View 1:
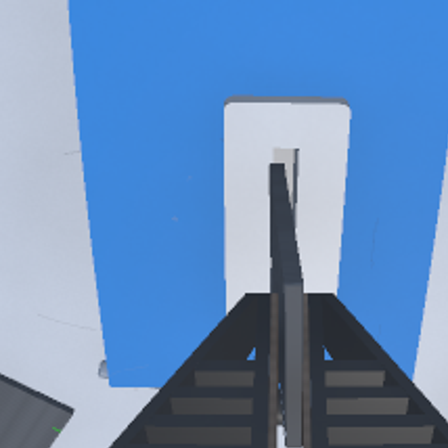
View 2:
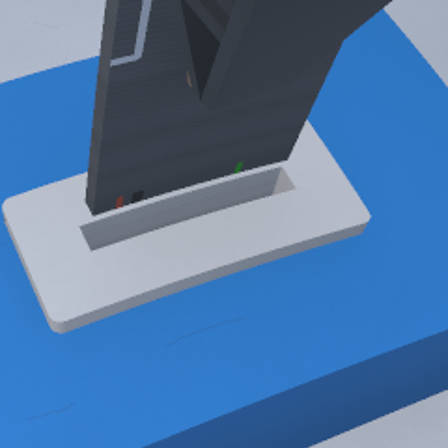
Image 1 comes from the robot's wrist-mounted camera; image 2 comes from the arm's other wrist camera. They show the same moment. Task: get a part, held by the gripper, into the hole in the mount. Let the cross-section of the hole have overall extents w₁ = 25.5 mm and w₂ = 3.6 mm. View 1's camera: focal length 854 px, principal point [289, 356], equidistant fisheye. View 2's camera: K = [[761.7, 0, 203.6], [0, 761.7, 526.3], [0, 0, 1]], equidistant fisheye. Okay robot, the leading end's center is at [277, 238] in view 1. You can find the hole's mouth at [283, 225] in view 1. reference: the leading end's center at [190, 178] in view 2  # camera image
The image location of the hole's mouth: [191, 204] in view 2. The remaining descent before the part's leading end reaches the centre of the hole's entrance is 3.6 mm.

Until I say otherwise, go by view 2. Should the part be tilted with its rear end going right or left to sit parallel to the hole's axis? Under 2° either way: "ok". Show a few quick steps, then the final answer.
Leading end at [190, 178]
10 mm back along its center line: [207, 120]
If it were straight, that would be at [201, 118]
The difference has a component of 6.1 px right
At about 10.19 px/mm, that's 6.1 / 10.19 = 0.6 mm
Its rear end leans asin(0.6 / 10) = 3° that way, so its leading end points left
Final answer: left

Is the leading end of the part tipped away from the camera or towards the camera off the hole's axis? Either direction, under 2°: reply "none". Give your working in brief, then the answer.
Leading end at [190, 178]
10 mm back along its center line: [207, 120]
If it were straight, that would be at [201, 118]
The difference has a component of 0.4 px towards the camera
At about 7.03 px/mm, that's 0.4 / 7.03 = 0.1 mm
Its rear end leans asin(0.1 / 10) = 1° that way, so its leading end points away from the camera
Final answer: none

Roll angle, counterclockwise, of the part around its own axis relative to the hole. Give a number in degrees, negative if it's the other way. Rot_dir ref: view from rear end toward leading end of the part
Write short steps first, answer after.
Across its leading end, its midline runs from [88, 210] to [283, 154]
Matched to the hole, that would run from [87, 207] to [284, 156]
So it's rolled about 2° counterclockwise
Final answer: 2

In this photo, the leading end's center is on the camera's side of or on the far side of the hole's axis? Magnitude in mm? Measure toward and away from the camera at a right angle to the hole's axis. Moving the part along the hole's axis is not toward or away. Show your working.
View 2: leading end at [190, 178], hole at [191, 204]
View 1: leading end at [277, 238], hole at [283, 225]
Let g be the gap along the axis, d the offset away from view 2's camera, and s the offset to the right in view 2
s ≈ -0.6 mm
In view 2 it looks 2.9 mm out along the axis: 0.61 g + 0.8 d = 2.9
In view 1 it looks 1.8 mm out along the axis: 0.51 g - 0.52 d - 0.69 s = 1.8
Solving: g = 3.6 mm, d = 0.9 mm
Final answer: far side, 0.9 mm
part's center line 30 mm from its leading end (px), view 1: [292, 362]
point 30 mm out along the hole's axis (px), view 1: [290, 351]
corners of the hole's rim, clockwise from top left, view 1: [273, 148], [298, 148], [293, 294], [270, 294]
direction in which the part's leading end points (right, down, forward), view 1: [-0.07, -0.60, 0.80]
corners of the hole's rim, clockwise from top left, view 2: [79, 226], [282, 166], [296, 188], [91, 251]
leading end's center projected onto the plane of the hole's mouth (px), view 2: [187, 198]
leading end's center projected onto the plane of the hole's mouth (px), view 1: [276, 225]

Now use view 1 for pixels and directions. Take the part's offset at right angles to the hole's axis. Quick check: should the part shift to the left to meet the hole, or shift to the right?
It should shift to the right.
